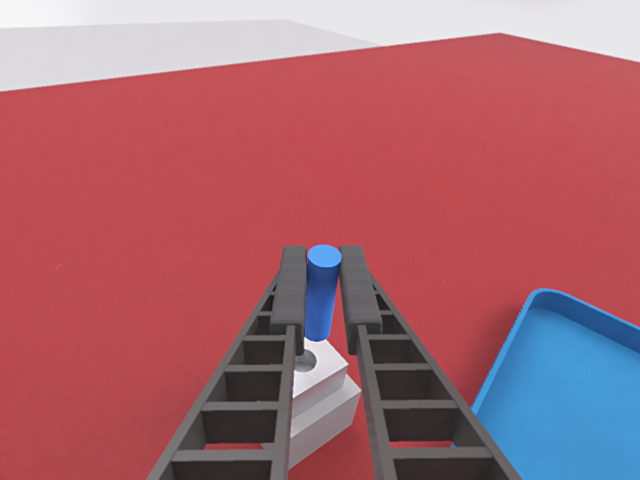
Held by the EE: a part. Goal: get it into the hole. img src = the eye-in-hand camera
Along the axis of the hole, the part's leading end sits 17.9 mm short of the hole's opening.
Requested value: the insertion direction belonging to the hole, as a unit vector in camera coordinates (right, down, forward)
[-0.11, 0.80, 0.58]

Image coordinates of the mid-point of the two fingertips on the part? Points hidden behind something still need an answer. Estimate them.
(322, 258)

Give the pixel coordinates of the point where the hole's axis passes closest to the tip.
(306, 328)

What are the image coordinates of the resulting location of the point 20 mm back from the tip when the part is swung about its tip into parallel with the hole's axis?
(322, 289)

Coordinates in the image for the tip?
(315, 330)

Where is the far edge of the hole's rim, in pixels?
(304, 348)

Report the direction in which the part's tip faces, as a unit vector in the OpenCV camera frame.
[-0.08, 0.77, 0.63]

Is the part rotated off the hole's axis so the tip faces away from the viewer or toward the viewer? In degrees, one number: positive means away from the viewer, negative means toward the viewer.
3

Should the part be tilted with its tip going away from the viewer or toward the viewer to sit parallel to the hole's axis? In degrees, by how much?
3° toward

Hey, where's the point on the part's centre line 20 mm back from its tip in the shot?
(320, 291)

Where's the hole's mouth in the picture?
(302, 360)

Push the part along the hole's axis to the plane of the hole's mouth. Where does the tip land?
(310, 361)
